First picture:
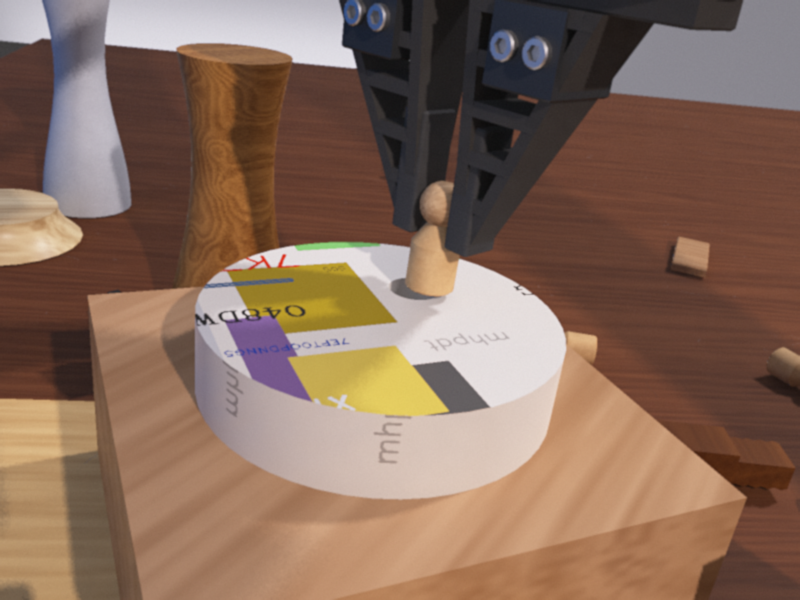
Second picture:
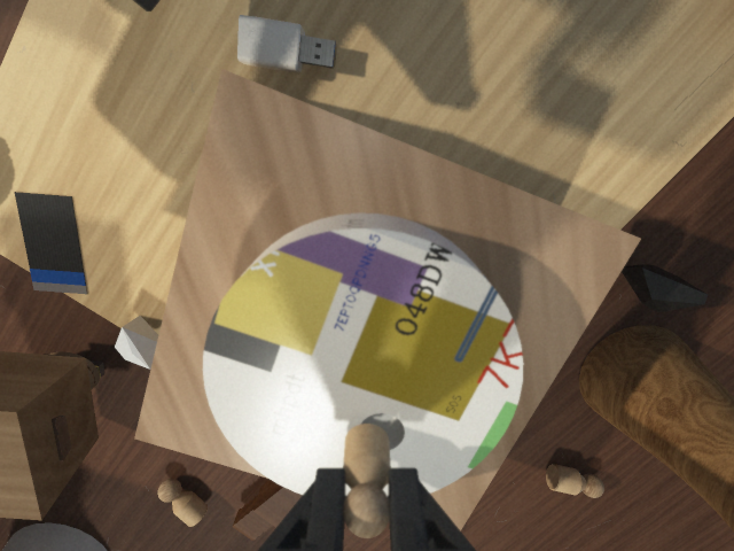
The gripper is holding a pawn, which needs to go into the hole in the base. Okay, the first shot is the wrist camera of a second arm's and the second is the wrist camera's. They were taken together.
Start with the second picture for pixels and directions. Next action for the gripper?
Swing the pawn's rear end 3° nearer to the camera, pivoting on its leading end. Move the pawn 4 mm to the right and 1 mm nearer to the camera. Then slide it straight in.
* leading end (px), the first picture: [429, 287]
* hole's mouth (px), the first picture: [414, 288]
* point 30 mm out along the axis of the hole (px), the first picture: [429, 173]
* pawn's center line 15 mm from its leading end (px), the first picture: [438, 229]
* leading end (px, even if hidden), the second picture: [367, 439]
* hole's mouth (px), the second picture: [381, 432]
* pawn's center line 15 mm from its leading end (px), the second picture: [366, 485]
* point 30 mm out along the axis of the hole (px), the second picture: [385, 531]
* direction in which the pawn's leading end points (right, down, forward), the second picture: [0.00, -0.37, 0.93]
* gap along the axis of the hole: 2 mm
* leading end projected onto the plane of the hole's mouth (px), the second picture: [367, 434]
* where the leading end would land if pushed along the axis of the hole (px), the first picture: [428, 294]
